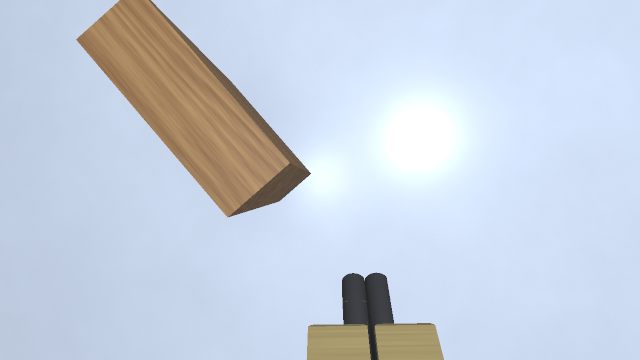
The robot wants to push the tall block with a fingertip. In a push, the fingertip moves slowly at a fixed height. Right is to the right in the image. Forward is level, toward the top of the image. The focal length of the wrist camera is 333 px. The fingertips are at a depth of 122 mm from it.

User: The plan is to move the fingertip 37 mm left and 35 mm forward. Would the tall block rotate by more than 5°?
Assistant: No
